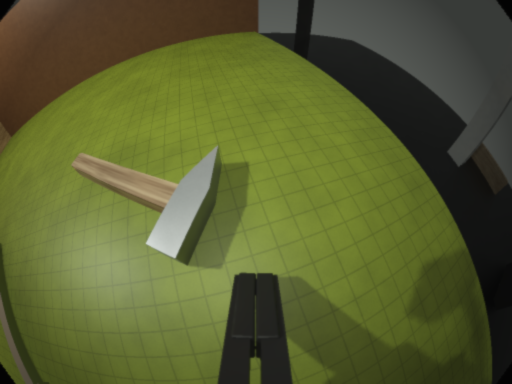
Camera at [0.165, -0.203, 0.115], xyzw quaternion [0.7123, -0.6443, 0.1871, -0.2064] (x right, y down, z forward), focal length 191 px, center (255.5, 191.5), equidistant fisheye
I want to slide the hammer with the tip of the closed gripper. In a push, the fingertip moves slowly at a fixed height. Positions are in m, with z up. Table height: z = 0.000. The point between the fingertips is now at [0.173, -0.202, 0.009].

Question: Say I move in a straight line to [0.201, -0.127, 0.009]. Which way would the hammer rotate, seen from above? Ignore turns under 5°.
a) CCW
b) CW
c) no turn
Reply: b

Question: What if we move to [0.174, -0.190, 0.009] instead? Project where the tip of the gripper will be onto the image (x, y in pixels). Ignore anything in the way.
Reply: [233, 280]

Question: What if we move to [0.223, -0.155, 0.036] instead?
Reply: [181, 172]

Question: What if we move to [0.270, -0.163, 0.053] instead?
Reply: [210, 100]

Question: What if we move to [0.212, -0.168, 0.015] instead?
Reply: [205, 209]

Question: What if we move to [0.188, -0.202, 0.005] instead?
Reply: [258, 260]
